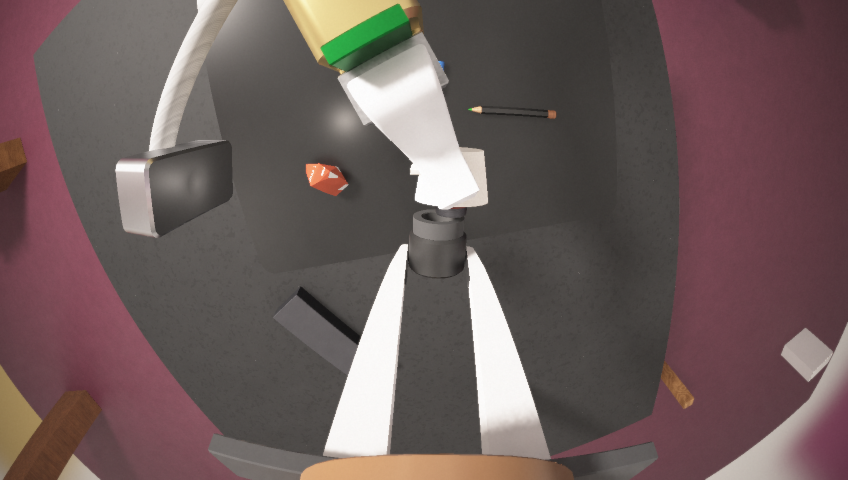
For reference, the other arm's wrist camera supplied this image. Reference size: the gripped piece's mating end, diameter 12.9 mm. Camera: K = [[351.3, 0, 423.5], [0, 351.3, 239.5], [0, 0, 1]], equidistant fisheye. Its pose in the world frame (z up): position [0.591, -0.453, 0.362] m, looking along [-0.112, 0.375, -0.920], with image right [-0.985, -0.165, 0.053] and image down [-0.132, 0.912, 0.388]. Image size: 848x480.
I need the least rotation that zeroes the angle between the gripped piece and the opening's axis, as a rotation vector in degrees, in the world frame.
[1, 0, -1]

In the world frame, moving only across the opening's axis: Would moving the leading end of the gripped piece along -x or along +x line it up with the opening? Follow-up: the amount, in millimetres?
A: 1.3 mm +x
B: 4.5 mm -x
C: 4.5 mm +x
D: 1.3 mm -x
C

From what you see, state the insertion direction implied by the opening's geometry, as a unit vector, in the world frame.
[-0.13, 0.99, 0.03]

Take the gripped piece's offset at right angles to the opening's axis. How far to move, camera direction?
3.6 mm away from the camera.

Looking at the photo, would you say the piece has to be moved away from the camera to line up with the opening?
Yes

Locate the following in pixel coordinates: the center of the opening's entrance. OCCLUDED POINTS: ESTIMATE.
(438, 216)

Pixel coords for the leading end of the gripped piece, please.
(451, 213)

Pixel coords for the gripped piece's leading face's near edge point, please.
(451, 217)

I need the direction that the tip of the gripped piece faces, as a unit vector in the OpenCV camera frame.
[-0.02, 0.93, 0.36]

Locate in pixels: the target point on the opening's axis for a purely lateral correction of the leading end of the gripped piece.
(439, 210)

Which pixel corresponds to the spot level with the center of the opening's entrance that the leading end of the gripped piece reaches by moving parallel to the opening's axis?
(450, 219)
